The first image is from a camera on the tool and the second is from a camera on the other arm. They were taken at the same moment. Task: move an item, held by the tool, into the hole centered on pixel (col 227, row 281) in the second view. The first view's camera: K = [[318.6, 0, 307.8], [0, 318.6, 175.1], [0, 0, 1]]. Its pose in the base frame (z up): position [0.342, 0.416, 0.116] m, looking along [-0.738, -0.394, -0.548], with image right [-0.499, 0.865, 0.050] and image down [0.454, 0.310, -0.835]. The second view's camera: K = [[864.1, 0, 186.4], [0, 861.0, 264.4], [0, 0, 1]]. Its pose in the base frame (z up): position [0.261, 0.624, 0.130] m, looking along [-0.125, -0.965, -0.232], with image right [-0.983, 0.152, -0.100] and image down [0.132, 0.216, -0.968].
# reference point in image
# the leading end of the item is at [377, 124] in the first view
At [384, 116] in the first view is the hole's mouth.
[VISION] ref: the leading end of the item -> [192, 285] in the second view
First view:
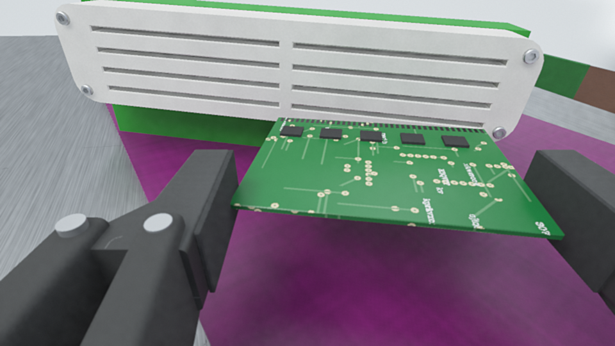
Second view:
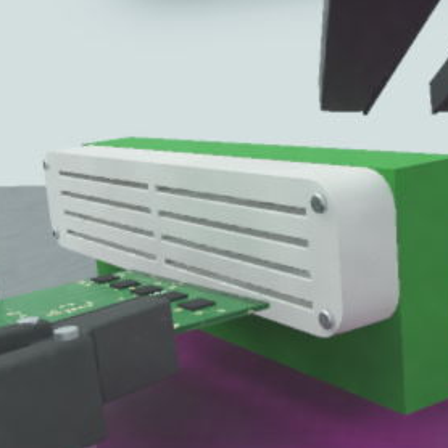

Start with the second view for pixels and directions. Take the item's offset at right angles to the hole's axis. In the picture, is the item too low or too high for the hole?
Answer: It's too high in the picture.
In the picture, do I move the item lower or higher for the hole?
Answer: Move it lower in the picture.
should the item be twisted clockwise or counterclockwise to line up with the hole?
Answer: clockwise
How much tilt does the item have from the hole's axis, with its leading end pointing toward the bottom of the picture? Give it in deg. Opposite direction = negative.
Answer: 0.0
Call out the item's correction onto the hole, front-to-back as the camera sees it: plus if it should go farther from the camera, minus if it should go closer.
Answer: -3.3 mm
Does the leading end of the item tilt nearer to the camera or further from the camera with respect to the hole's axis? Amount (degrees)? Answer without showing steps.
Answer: 0.0°
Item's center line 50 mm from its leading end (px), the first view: [384, 203]
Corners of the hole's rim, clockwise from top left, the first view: [294, 104], [480, 123], [478, 127], [294, 109]
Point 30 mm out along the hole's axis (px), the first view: [389, 150]
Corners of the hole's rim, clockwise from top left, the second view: [165, 259], [308, 302], [308, 309], [165, 265]
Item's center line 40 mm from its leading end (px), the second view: [64, 317]
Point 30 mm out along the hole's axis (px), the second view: [136, 304]
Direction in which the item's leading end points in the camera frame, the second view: [0.86, -0.20, 0.47]
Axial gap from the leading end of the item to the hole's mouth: 10.0 mm
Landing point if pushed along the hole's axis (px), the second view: [221, 278]
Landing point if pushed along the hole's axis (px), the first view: [376, 114]
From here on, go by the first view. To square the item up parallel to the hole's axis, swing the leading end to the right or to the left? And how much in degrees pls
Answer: 0.0°
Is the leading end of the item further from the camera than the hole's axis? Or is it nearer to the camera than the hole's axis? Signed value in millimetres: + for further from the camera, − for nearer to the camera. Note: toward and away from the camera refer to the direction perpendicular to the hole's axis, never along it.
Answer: -1.1
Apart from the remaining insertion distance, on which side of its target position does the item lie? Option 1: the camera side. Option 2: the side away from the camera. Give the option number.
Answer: 1
